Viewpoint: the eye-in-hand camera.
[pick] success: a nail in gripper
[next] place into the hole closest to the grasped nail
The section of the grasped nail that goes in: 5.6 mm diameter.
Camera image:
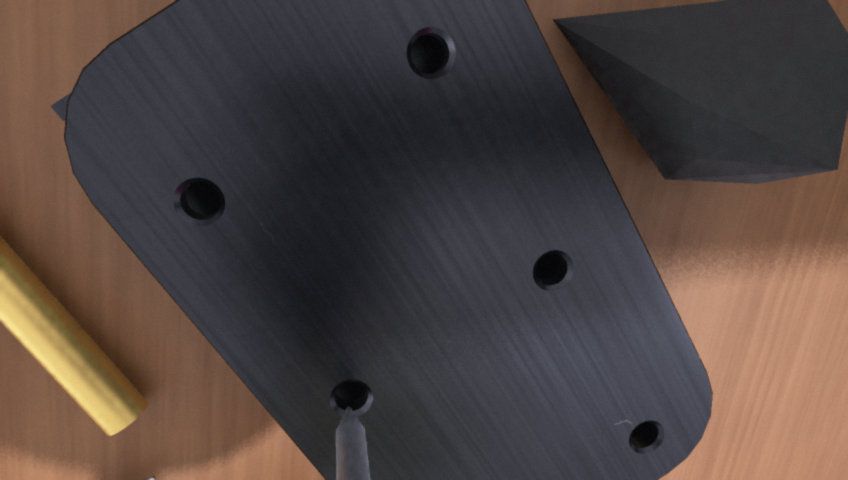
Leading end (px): (348, 408)
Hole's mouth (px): (351, 398)
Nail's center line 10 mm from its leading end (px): (350, 438)
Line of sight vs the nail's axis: 33°
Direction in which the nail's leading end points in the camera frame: [-0.16, -0.30, 0.94]
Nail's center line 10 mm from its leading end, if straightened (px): (350, 437)
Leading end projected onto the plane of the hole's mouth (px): (348, 401)
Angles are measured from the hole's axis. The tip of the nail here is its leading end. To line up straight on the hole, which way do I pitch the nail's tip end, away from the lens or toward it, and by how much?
Away from the lens, 2°
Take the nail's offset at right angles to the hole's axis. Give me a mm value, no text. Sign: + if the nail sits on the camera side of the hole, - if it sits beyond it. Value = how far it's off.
-0.7
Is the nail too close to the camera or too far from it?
Too far
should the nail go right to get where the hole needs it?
yes
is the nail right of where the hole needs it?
no
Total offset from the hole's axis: 0.0010 m
